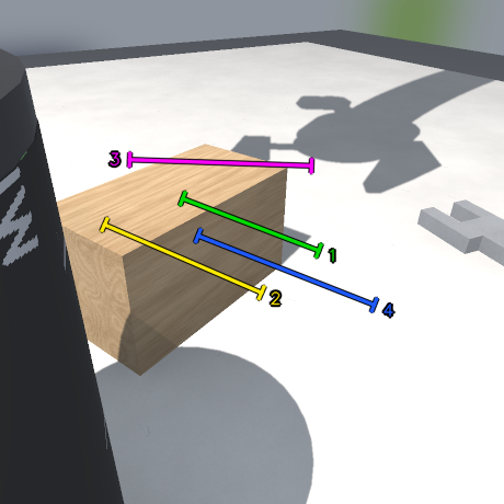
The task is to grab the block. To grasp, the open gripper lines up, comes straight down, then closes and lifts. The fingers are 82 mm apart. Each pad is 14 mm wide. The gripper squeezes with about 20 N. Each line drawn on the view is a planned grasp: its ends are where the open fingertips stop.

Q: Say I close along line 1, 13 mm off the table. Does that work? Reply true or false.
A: true
